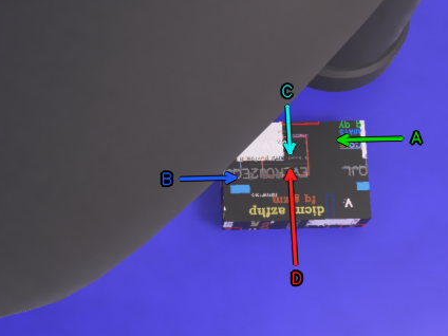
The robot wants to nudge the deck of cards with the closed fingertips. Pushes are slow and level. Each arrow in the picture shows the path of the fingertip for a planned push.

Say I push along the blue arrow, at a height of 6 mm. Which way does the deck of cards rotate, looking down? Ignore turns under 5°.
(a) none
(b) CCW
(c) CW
a

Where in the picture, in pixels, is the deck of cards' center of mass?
(292, 175)

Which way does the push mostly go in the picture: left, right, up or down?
right

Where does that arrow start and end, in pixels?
From (180, 178) to (234, 177)
